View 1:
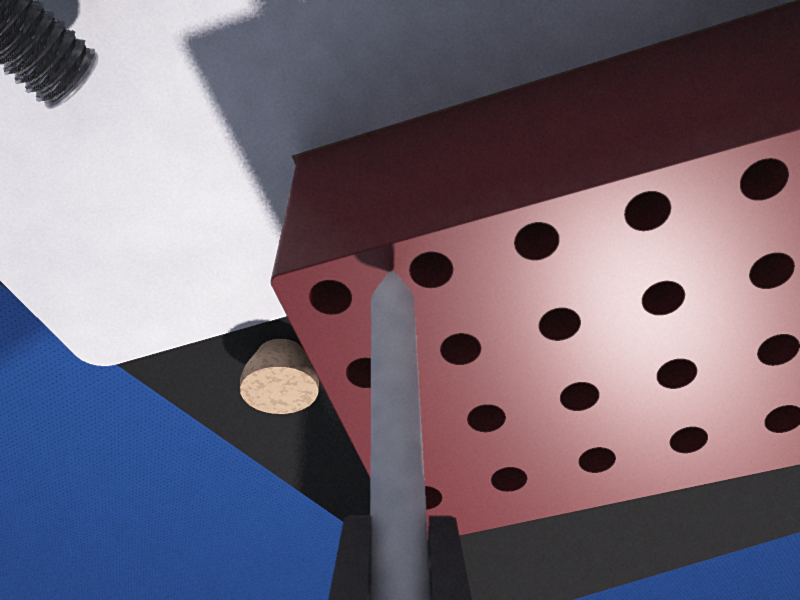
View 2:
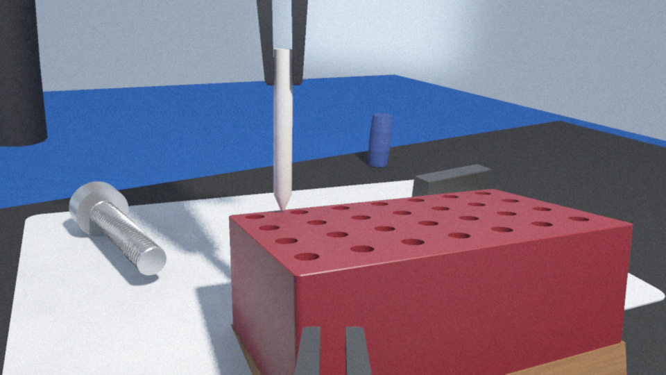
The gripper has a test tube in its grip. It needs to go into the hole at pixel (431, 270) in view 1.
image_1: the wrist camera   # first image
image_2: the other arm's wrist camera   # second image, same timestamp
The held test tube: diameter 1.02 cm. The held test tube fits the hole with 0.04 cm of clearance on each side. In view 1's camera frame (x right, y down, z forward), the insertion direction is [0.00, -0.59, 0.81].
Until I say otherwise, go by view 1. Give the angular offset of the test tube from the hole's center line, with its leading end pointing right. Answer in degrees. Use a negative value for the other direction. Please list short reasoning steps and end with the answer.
Leading end at (392, 275)
50 mm back along its center line: (396, 435)
If it were straight, that would be at (389, 419)
The difference has a component of 5.7 px right
At about 5.05 px/mm, that's 5.7 / 5.05 = 1.1 mm
Its tail end leans asin(1.1 / 50) = 1° that way, so its leading end points left
So: -1
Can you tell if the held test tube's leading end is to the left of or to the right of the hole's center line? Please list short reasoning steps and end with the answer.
Leading end at (392, 275), hole at (431, 270)
Gap along the axis ≈ 1.7 mm
Pushed straight in, it lands at (392, 271)
Its miss has a component of 39.2 px left
Scale that way ≈ 4.07 px/mm
Offset = 39.2 / 4.07 = 9.6 mm
So: left
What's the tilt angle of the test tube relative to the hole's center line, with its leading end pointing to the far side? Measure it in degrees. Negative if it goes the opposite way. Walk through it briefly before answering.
If it were straight, the test tube would be seen about 34° from end-on
It's seen about 40° from end-on
Its tail end leans 40 - 34 = 6° to the far side, so its leading end points to the near side
So: -6
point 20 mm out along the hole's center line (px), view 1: (433, 319)
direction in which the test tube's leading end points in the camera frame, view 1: [-0.02, -0.66, 0.75]
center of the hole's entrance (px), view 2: (299, 212)
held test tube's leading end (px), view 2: (282, 209)
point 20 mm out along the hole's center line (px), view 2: (298, 178)
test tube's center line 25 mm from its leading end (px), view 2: (282, 167)
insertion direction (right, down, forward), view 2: [0.00, 0.98, 0.18]
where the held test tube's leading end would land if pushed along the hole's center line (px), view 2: (282, 212)
